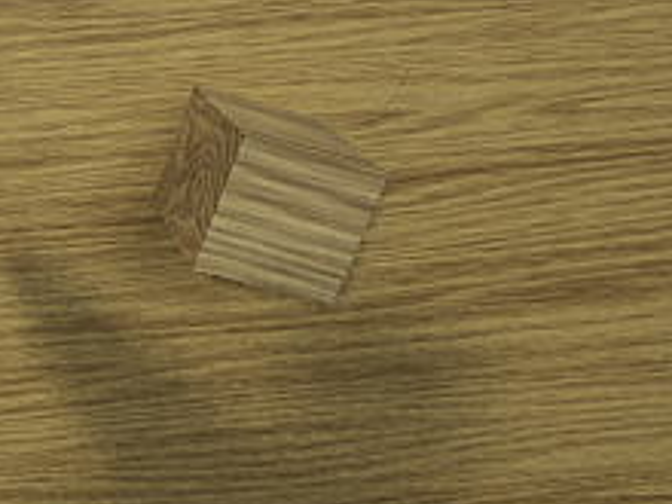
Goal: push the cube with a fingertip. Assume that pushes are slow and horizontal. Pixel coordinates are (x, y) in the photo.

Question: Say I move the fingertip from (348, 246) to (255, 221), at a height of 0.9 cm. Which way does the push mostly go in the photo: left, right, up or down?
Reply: left

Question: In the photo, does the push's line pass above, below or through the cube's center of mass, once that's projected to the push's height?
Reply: Below it

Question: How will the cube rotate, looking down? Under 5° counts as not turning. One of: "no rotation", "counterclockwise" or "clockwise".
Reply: clockwise
